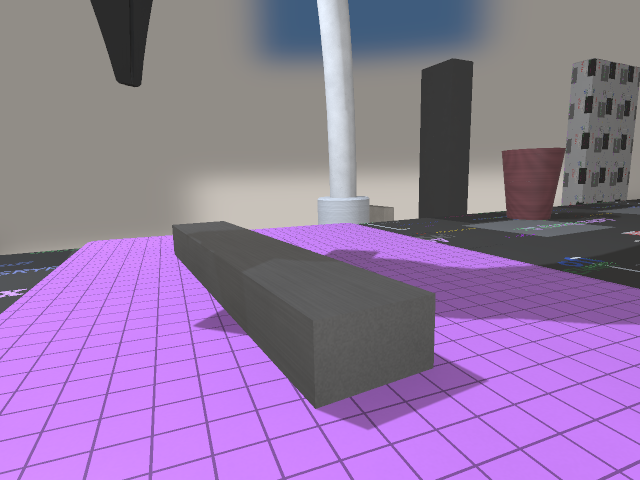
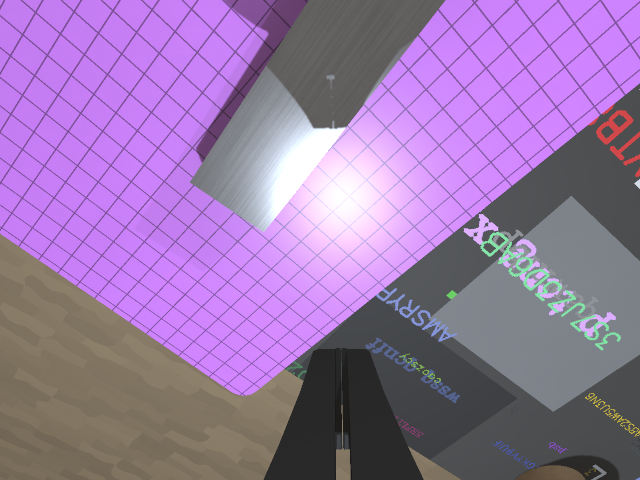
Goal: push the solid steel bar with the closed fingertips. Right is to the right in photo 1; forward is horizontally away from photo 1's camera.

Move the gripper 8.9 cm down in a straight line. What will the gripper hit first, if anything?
Nothing
